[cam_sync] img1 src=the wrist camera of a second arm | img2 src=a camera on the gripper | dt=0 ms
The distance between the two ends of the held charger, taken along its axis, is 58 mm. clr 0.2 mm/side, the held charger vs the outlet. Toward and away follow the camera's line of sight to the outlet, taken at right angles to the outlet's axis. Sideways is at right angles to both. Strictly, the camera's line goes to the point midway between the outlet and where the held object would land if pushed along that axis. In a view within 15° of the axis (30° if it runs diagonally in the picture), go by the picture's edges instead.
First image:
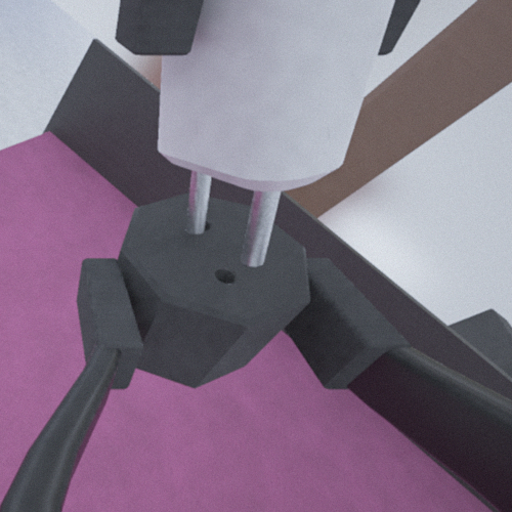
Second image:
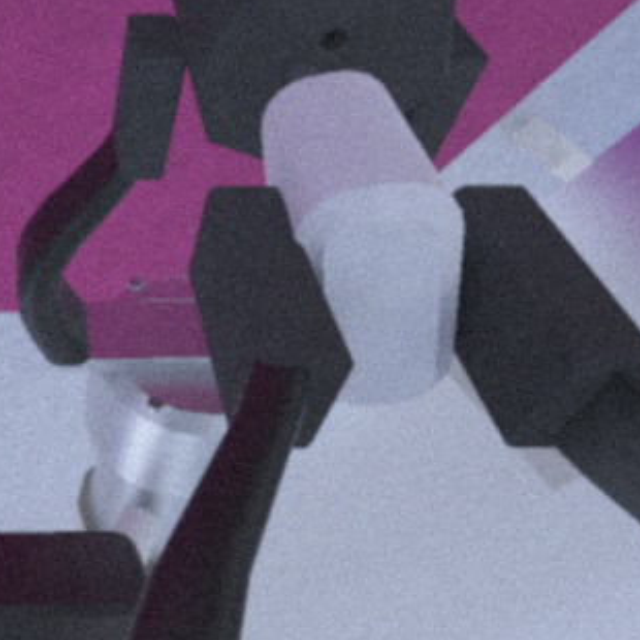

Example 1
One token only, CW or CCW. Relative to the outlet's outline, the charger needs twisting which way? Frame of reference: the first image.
CW
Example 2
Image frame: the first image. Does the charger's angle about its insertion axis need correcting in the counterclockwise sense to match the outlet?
No.
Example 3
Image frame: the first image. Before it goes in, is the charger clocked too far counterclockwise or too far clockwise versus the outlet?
counterclockwise
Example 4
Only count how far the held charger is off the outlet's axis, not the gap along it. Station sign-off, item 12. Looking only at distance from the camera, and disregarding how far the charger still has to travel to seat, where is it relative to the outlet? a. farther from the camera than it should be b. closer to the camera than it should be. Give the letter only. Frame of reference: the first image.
b
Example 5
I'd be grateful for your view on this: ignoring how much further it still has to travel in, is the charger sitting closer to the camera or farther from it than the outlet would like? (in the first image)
closer
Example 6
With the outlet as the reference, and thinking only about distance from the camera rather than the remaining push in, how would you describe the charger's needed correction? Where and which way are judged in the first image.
Further from the camera
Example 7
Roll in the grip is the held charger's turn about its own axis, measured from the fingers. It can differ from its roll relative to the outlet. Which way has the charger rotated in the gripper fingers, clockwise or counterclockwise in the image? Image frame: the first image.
Counterclockwise
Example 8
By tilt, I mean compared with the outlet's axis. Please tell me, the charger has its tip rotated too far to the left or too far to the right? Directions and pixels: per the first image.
Too far to the right.
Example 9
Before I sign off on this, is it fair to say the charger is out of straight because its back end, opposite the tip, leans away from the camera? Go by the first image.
Yes
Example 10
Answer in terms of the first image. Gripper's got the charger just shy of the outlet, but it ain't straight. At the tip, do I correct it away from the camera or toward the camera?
Away
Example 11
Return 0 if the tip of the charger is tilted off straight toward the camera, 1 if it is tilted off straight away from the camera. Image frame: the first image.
0
